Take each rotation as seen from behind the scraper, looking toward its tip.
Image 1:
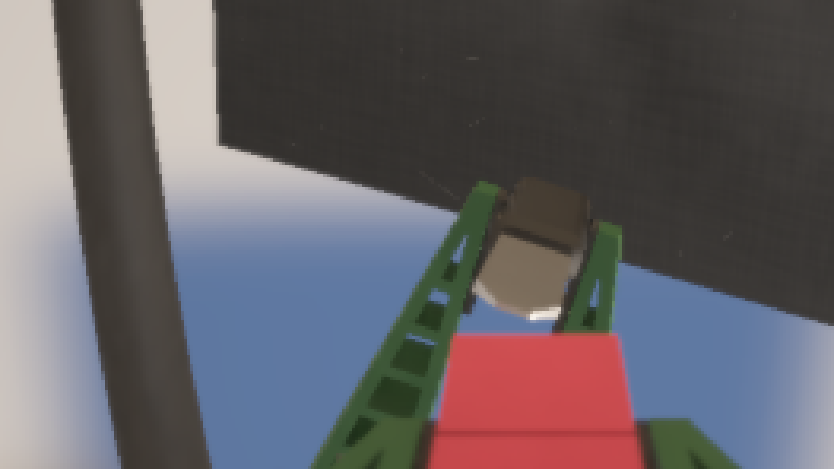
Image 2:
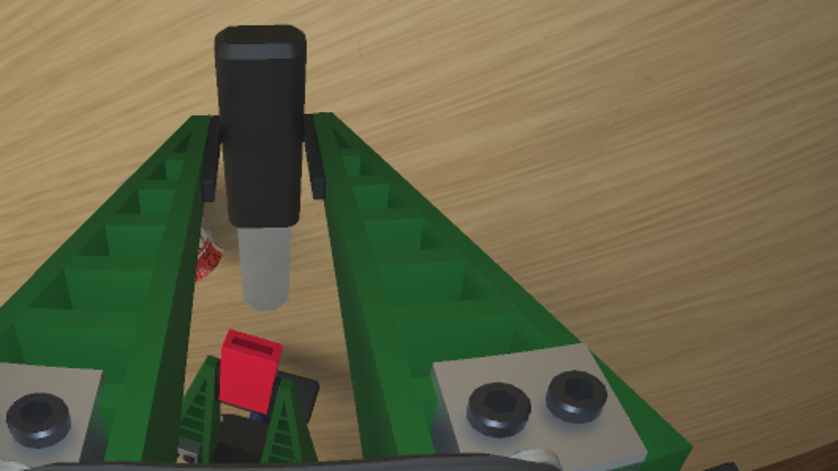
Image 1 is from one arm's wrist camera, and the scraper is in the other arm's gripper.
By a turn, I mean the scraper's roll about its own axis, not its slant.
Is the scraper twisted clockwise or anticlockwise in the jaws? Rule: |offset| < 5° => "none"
none
